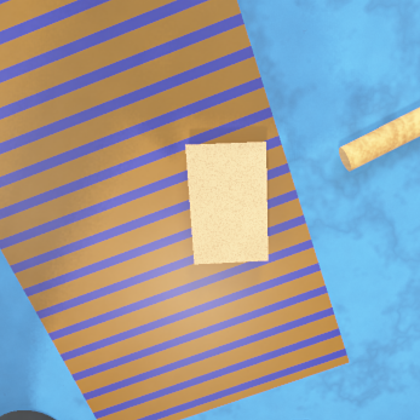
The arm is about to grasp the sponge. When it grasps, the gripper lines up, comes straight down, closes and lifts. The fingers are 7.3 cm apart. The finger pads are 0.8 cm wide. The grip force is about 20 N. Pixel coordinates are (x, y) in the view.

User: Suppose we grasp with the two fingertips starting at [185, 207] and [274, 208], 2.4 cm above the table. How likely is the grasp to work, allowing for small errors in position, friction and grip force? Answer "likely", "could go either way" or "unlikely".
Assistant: likely
